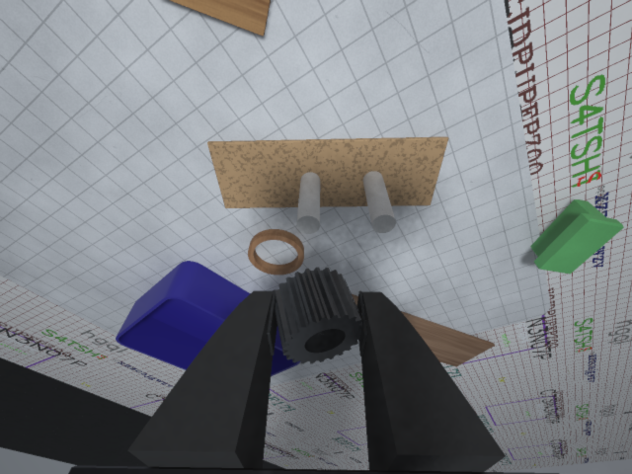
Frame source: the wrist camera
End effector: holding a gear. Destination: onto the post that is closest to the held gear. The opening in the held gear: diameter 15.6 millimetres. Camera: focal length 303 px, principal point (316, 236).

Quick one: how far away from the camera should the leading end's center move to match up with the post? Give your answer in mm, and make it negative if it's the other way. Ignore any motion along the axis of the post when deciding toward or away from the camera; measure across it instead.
-0.4
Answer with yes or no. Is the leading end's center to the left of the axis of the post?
no
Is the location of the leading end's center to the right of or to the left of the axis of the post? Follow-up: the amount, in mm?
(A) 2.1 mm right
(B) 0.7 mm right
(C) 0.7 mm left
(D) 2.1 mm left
A
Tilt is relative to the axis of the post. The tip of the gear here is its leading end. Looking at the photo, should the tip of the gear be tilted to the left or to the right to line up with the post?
To the right.
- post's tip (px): (308, 225)
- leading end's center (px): (310, 293)
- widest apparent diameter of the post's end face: 24 px
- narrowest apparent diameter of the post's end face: 18 px
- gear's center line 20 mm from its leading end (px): (323, 335)
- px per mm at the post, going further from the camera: 1.5
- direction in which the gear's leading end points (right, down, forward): [-0.26, -0.65, 0.72]
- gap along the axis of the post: 44.6 mm
